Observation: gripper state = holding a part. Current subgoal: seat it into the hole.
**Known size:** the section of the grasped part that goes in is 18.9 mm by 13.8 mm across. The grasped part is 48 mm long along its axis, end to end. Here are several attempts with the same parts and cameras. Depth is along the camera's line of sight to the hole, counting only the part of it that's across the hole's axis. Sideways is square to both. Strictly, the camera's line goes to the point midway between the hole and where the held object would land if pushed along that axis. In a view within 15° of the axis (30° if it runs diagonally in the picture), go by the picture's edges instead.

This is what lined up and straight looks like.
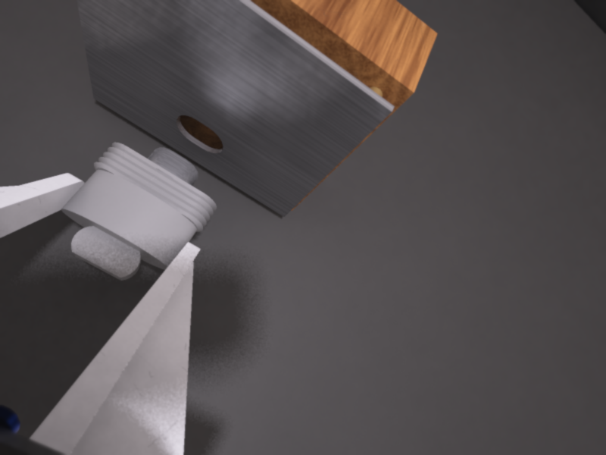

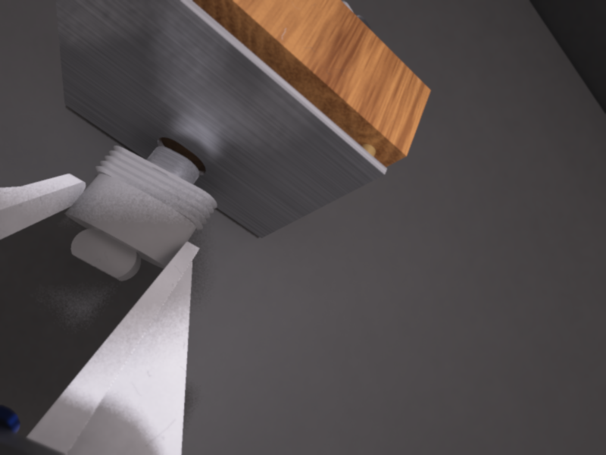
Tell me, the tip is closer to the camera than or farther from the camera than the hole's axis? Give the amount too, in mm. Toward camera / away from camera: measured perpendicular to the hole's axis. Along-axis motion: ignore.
3 mm closer
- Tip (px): x=178, y=161
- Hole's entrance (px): x=181, y=157

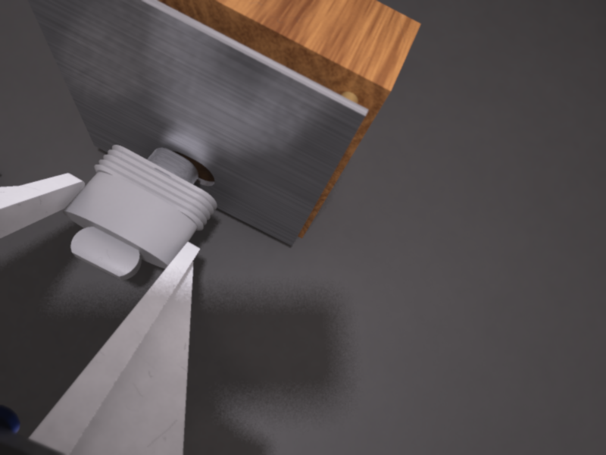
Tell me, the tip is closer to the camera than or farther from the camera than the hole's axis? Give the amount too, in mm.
1 mm closer
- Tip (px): x=177, y=163
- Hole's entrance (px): x=190, y=169

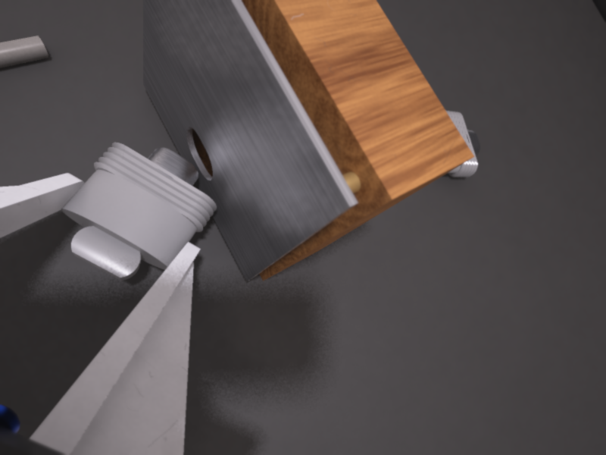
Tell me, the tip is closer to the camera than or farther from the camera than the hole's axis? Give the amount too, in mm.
8 mm farther
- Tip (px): x=177, y=163
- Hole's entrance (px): x=199, y=154

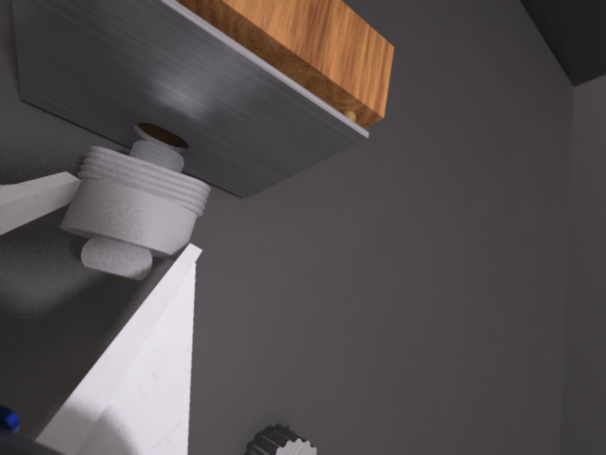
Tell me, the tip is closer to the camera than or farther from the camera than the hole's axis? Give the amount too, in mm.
6 mm closer
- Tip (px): x=160, y=152
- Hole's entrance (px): x=162, y=138

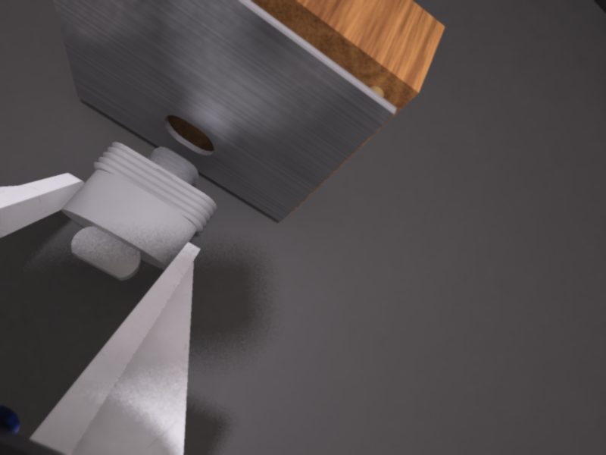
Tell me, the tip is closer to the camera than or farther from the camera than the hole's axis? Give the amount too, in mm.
6 mm farther
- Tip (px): x=177, y=162
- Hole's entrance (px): x=189, y=136

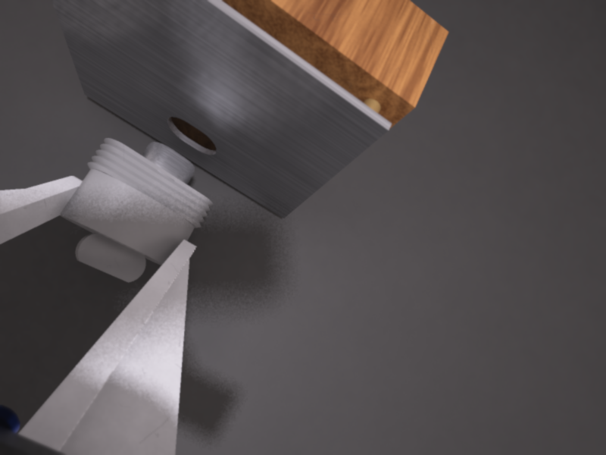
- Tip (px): x=173, y=156
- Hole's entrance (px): x=192, y=136

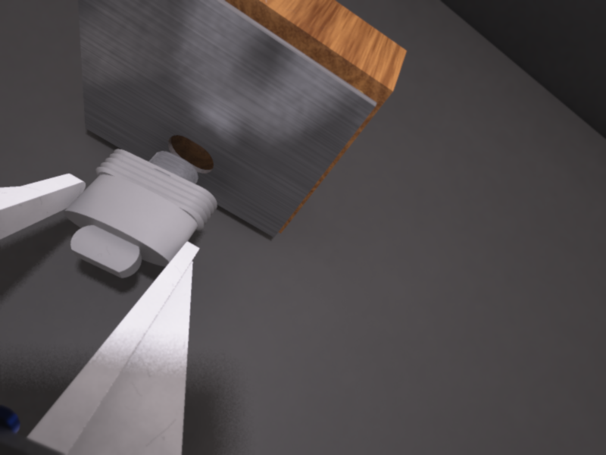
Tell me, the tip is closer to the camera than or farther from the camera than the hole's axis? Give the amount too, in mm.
4 mm closer
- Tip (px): x=177, y=166
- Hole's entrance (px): x=190, y=154
